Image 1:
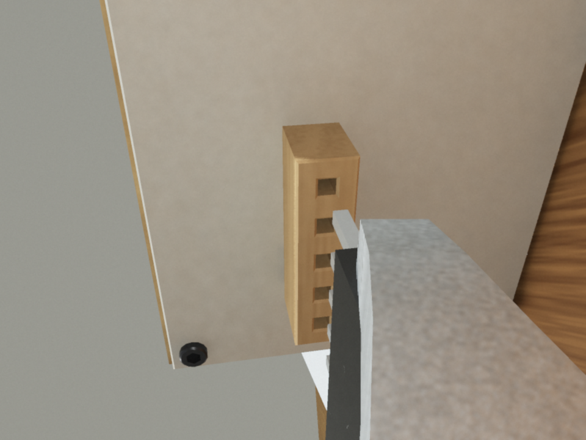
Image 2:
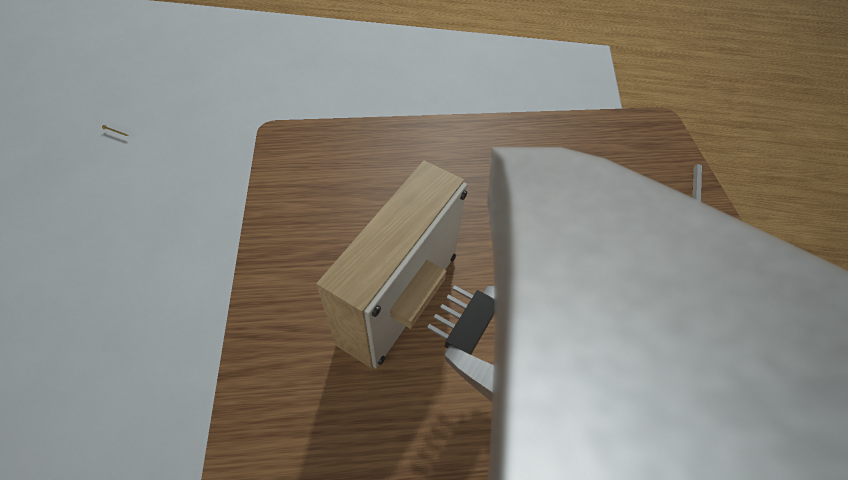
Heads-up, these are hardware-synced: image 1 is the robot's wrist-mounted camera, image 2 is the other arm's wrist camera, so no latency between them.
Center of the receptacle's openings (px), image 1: [324, 262]
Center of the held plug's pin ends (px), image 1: [335, 294]
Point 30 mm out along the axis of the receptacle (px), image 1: [370, 391]
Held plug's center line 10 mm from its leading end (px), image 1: [350, 335]
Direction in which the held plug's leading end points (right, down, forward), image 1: [-0.17, -0.53, 0.83]
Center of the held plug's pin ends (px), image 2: [441, 306]
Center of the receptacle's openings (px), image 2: [429, 299]
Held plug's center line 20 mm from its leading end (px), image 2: [469, 321]
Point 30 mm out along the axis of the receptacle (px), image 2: [470, 322]
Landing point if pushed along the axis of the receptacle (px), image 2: [429, 299]
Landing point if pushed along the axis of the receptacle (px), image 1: [324, 263]
